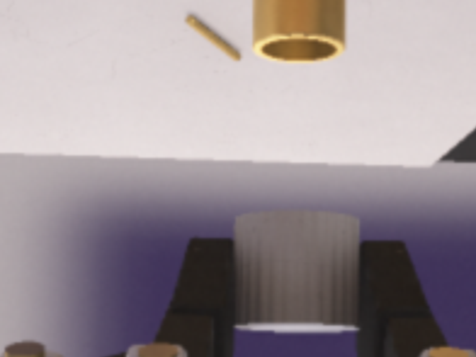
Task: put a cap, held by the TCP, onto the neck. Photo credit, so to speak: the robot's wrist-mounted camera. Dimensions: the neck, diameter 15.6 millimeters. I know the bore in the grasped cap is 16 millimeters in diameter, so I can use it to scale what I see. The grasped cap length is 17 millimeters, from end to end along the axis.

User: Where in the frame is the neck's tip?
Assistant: [298, 49]
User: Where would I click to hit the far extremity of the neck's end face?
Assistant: [298, 63]
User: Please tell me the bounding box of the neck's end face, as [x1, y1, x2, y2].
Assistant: [252, 35, 345, 63]
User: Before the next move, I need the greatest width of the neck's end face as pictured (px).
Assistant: 93 px
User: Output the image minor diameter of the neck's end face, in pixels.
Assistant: 28 px
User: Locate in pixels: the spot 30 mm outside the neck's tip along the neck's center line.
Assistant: [297, 229]
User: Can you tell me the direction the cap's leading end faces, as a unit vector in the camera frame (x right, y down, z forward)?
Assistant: [0.01, -0.99, 0.16]
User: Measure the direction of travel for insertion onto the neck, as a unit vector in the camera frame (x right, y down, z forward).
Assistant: [0.01, -0.99, 0.16]
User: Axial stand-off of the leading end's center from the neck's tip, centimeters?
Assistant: 2.85 cm
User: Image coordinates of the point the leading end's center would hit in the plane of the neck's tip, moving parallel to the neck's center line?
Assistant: [298, 49]
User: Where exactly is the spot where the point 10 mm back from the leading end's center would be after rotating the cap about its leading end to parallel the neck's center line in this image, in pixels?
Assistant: [296, 282]
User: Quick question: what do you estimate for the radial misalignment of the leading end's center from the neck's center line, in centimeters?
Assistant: 0.01 cm
